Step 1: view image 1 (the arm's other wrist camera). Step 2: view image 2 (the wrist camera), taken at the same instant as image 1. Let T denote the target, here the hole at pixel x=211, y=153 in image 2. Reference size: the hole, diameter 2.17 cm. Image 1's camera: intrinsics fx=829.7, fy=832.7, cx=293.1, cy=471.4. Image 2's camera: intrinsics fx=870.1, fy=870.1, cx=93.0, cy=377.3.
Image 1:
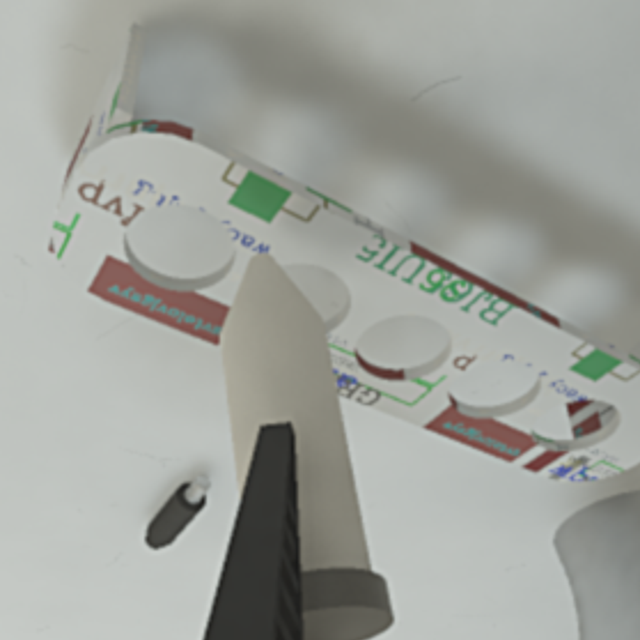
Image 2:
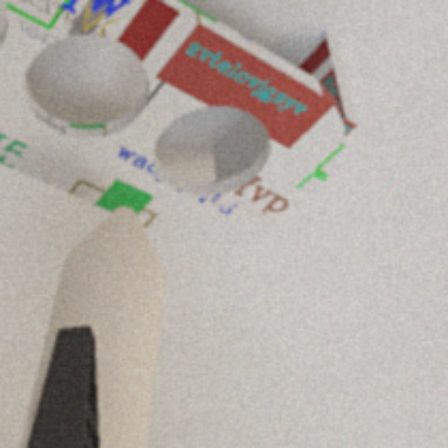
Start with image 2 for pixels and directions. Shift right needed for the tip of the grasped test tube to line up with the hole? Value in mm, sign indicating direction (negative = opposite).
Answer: 16.9

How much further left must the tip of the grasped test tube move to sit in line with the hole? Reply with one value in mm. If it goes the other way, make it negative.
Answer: -16.9
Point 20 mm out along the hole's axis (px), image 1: [171, 326]
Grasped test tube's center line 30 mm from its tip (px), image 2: [103, 333]
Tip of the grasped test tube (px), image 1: [261, 261]
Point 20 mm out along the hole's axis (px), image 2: [220, 232]

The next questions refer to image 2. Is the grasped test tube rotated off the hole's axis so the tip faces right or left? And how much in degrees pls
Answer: Right, 7.0 degrees
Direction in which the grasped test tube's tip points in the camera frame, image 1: [-0.14, -0.88, 0.45]
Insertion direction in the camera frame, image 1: [0.00, -0.83, 0.55]

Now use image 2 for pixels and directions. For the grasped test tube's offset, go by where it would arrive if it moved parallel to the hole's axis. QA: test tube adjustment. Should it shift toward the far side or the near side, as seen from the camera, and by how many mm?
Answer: Near side, 4.3 mm

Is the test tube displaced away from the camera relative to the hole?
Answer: Yes

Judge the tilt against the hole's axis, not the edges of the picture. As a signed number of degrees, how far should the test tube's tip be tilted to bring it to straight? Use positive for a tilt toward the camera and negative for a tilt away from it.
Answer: +7.4°

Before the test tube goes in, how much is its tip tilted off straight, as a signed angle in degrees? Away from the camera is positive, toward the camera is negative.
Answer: +7.4°
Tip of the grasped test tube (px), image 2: [124, 216]
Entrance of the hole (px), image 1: [179, 250]
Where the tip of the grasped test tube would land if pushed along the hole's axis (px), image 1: [262, 224]
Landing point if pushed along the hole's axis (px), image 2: [123, 178]
